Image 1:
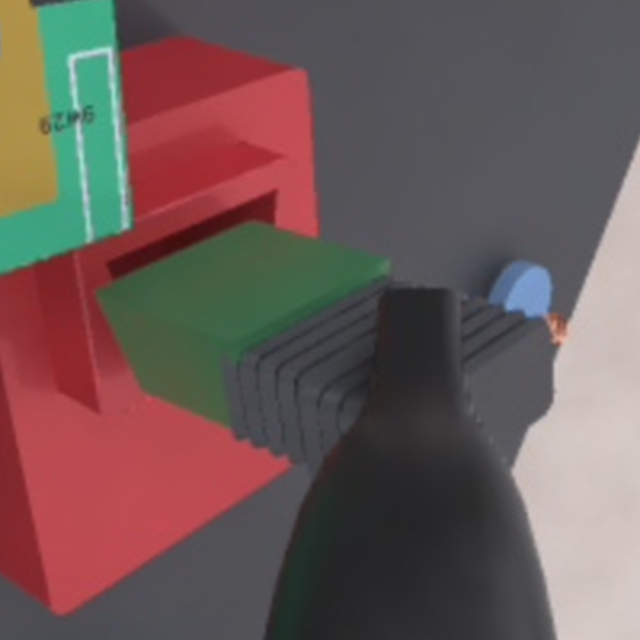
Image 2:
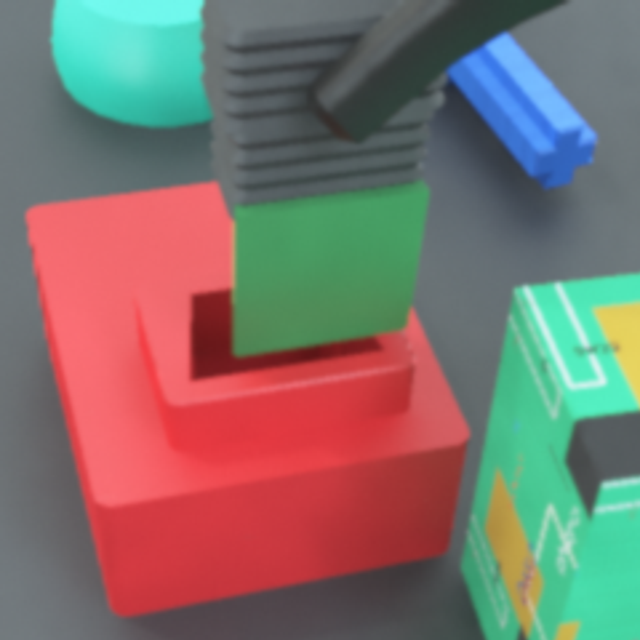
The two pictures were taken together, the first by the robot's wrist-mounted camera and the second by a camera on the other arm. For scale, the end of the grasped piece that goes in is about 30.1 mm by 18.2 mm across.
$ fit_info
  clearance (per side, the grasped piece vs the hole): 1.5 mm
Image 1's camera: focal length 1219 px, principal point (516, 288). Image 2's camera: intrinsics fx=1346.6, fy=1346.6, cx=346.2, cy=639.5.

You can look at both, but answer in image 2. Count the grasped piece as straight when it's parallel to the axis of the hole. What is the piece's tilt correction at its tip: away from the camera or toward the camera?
The tip needs 5° toward the camera.

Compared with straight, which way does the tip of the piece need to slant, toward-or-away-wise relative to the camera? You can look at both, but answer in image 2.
Toward the camera

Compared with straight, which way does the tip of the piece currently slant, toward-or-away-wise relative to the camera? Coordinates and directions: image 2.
Away from the camera

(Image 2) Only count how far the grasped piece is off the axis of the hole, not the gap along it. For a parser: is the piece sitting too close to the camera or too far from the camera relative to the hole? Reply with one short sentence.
It is too far from the camera.

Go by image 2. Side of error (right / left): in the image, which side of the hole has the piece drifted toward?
Right

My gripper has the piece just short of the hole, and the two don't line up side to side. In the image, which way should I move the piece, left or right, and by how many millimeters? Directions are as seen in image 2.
Left, 5.8 mm
